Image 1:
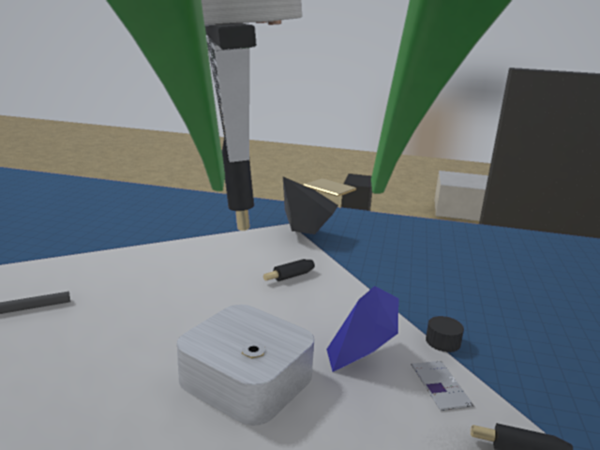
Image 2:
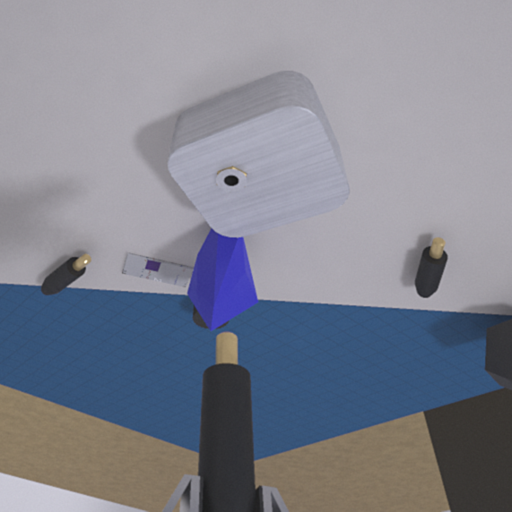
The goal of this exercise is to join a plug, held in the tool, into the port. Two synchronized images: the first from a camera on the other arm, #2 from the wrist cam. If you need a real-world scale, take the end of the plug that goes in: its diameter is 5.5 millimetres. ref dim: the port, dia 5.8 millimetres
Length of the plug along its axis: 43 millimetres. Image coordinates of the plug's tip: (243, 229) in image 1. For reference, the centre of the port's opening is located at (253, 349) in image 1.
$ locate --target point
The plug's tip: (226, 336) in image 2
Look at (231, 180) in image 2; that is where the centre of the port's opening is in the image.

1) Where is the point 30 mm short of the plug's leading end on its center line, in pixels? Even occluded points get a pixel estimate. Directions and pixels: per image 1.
(236, 164)
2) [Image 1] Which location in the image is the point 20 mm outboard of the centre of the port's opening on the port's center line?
(254, 314)
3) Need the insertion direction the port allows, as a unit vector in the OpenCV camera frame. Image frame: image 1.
[-0.05, 0.93, 0.37]
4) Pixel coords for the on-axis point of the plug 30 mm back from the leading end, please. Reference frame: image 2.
(226, 465)
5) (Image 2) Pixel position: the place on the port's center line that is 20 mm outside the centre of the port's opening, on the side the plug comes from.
(229, 220)
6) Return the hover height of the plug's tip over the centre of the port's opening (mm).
65 mm
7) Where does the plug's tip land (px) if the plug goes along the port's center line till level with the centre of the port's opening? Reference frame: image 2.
(233, 169)
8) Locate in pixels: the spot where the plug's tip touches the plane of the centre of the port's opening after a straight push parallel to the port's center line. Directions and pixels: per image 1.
(243, 351)
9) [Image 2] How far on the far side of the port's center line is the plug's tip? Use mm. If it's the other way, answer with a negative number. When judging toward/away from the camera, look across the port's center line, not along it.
-5
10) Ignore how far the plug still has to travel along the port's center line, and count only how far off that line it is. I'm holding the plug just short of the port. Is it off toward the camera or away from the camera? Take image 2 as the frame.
It's off toward the camera.
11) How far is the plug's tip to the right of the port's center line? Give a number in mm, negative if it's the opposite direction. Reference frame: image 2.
0
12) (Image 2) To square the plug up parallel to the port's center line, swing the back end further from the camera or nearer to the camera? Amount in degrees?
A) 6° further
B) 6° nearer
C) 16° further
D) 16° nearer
A
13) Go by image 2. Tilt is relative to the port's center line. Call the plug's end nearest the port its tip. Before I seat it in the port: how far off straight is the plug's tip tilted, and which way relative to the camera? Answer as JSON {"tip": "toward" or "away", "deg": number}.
{"tip": "away", "deg": 6}
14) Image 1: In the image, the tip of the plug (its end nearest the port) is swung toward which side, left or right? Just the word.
right
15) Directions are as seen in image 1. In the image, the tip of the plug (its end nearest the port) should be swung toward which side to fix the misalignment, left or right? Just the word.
left
